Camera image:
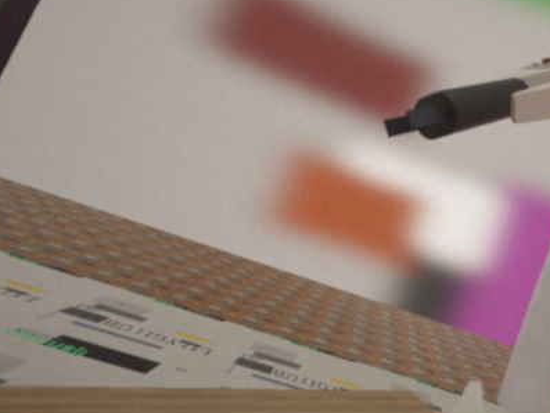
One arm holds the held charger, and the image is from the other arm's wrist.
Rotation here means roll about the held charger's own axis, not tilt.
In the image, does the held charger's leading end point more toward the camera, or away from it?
Toward
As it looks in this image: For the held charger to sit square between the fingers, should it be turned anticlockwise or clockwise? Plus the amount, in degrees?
18 degrees clockwise
